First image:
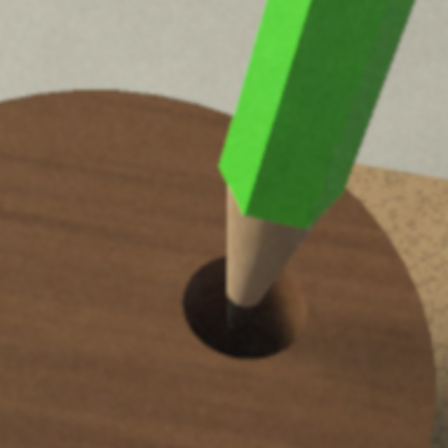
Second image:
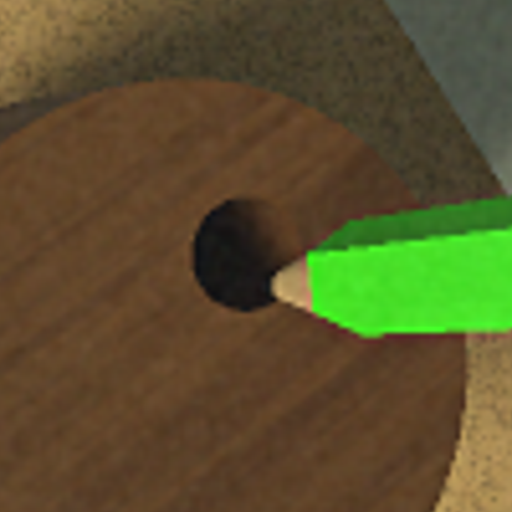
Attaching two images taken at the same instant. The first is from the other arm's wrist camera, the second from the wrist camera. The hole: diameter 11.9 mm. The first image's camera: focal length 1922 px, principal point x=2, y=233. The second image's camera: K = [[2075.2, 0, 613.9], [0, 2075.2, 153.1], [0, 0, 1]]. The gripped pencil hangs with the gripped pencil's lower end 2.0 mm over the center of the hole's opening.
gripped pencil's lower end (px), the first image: x=233, y=325
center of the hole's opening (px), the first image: x=244, y=306
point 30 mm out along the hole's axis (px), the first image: x=287, y=116
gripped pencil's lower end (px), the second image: x=266, y=286
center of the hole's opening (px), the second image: x=247, y=254
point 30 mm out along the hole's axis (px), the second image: x=361, y=262
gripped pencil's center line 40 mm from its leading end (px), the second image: x=439, y=269
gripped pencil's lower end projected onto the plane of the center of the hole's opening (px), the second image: x=259, y=285
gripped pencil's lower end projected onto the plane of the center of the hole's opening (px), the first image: x=231, y=336

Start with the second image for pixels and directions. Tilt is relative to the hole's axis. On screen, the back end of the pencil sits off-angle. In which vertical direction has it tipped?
Up

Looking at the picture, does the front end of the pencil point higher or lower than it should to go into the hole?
lower

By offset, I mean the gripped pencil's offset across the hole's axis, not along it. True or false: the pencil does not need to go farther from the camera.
True

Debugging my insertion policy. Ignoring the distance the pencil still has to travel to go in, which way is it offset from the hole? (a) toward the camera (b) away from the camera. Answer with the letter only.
b

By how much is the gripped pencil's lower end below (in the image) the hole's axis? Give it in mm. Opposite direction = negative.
+3.1
